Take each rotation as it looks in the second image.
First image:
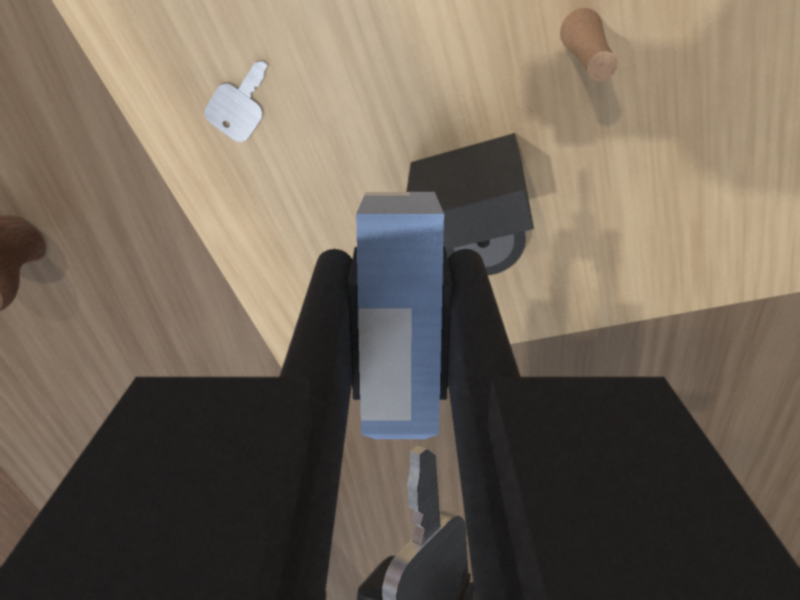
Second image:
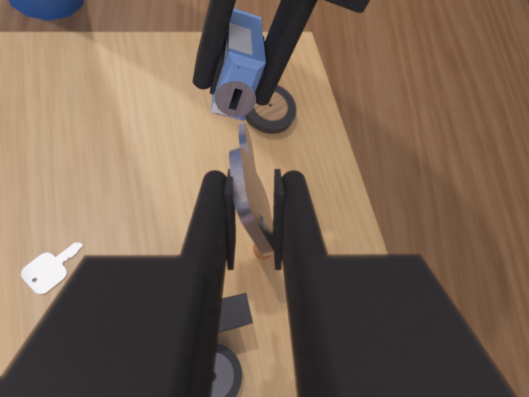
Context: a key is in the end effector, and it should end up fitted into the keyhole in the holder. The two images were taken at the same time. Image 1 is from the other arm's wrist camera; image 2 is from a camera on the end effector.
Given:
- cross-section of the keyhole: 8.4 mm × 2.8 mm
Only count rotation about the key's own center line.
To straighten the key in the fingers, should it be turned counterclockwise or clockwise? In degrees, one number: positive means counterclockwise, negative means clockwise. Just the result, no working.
-20
